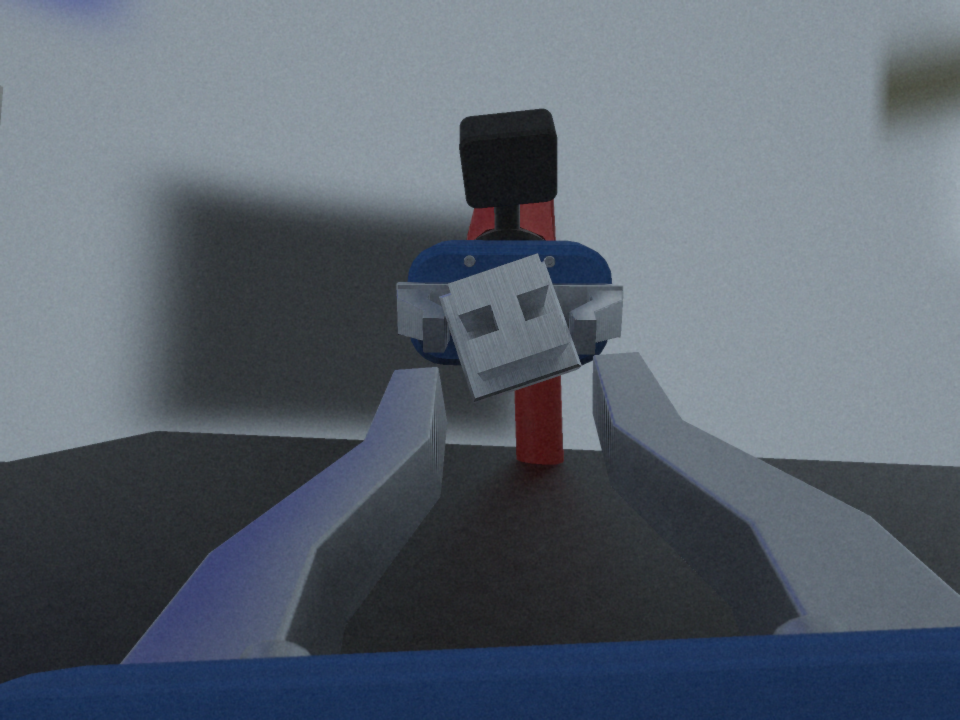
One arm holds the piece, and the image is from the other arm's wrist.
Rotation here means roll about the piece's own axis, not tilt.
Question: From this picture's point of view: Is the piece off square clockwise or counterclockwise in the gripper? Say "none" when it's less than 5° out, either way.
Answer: counterclockwise
